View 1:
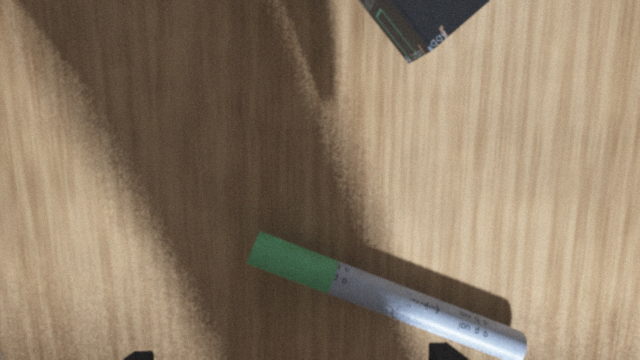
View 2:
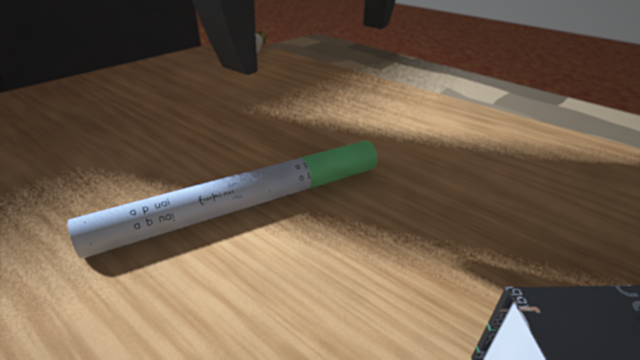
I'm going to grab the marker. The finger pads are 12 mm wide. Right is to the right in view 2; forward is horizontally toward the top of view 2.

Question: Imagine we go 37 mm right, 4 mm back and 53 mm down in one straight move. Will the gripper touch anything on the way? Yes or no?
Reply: No
